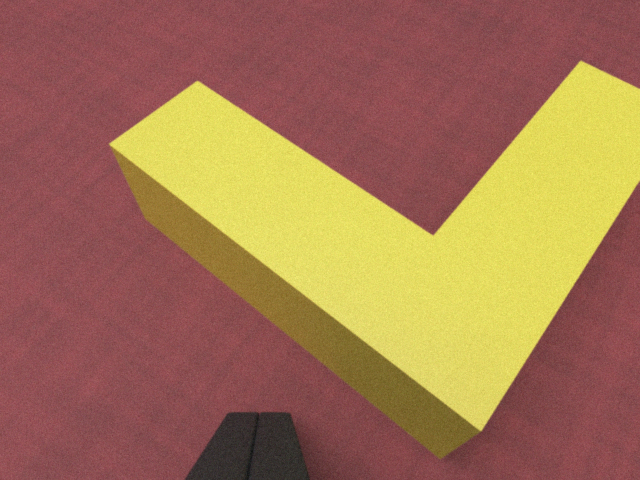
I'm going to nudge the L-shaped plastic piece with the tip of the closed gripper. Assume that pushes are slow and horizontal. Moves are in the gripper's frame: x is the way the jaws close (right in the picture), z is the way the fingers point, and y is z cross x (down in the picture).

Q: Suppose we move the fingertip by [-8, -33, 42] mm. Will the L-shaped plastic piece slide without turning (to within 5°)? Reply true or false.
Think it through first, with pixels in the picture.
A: The push goes from [259, 426] to [239, 218].
In the picture, it goes mostly up.
The center of mass is at [413, 235]. Projected to the push's height, it's at [406, 255].
The push's line passes left of the center of mass.
Pushing up, left of the center of mass, turns it clockwise.
Answer: false
